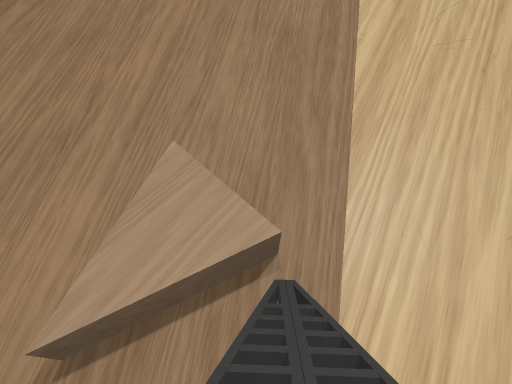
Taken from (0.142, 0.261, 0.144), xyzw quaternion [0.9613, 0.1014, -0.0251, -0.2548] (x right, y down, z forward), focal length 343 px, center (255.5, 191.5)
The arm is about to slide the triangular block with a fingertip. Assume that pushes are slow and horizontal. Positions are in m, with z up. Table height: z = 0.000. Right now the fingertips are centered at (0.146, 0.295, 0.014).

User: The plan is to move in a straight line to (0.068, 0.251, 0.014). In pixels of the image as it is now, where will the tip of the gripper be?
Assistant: (30, 368)

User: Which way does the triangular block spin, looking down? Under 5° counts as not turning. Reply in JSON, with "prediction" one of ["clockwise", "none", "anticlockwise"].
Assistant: {"prediction": "none"}
